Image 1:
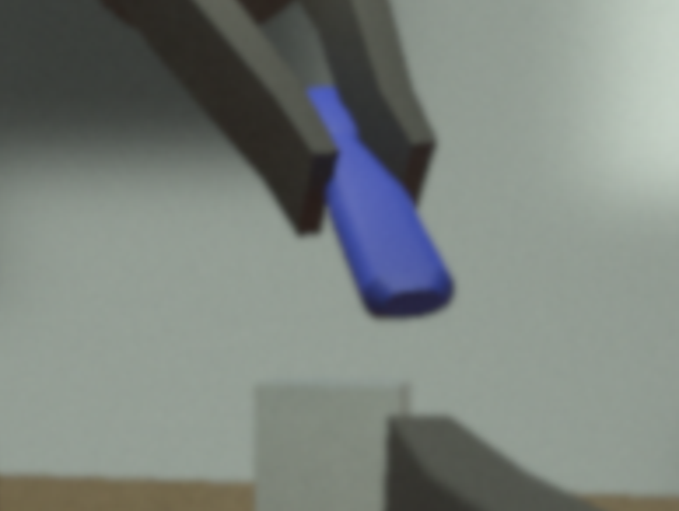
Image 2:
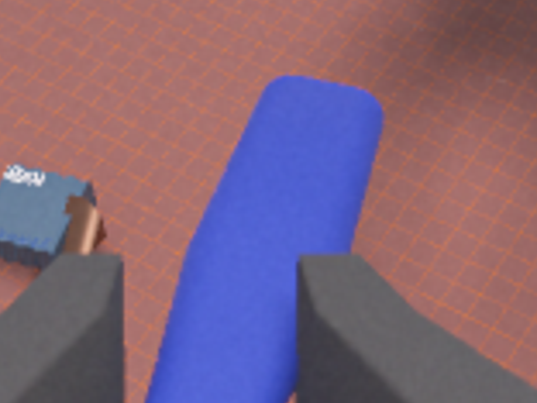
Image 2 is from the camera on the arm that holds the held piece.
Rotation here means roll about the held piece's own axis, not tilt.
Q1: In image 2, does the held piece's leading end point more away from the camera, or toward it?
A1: Away

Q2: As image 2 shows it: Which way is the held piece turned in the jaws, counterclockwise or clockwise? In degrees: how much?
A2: 7° clockwise
